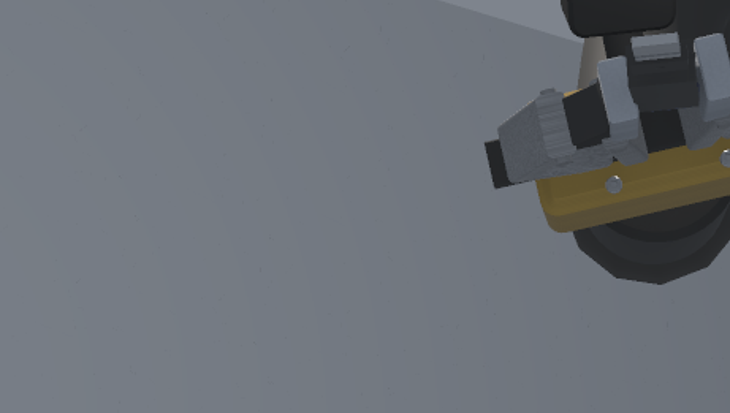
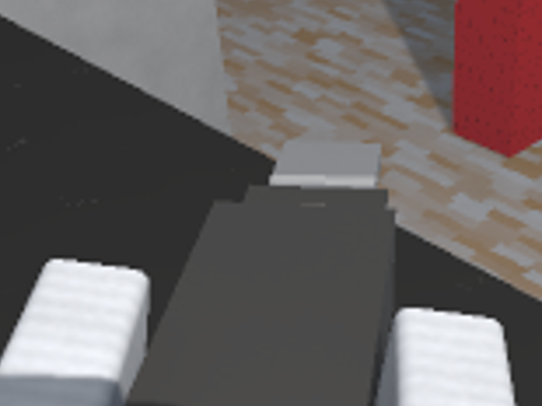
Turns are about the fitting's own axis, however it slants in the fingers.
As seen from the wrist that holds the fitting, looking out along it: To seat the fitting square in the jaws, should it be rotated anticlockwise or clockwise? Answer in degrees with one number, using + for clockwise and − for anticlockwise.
9
